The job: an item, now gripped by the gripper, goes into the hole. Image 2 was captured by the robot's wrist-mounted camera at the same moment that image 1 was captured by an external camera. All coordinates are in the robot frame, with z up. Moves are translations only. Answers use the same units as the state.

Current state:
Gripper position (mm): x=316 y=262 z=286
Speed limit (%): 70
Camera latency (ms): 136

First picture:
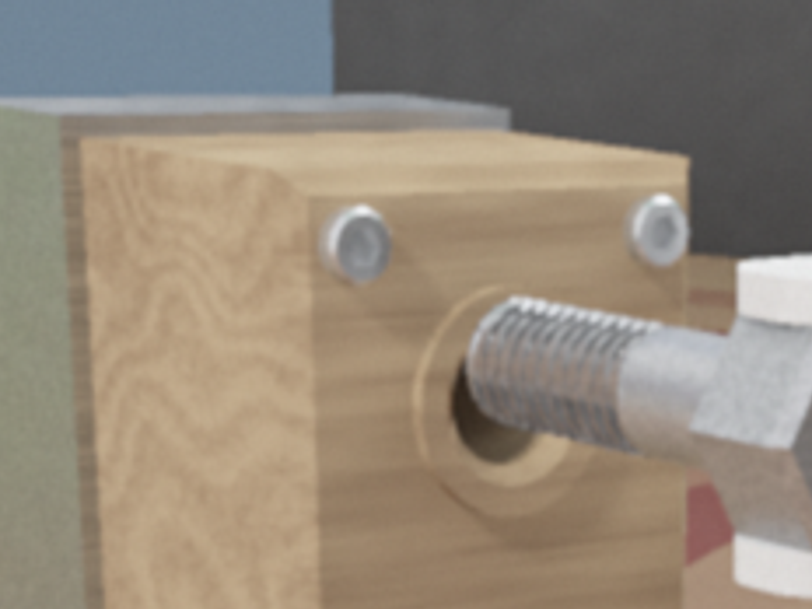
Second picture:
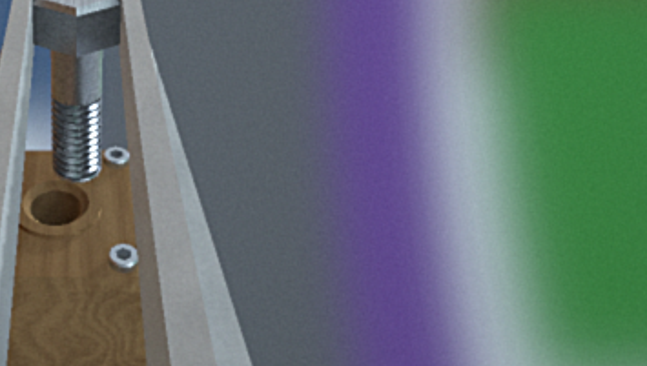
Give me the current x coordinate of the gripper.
316
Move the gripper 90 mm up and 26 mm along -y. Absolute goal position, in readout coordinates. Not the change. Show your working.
Now at x=316 y=262 z=286
Move by x=0 y=-26 z=90
x: 316 + 0 = 316
y: 262 - 26 = 236
z: 286 + 90 = 376
So: x=316 y=236 z=376
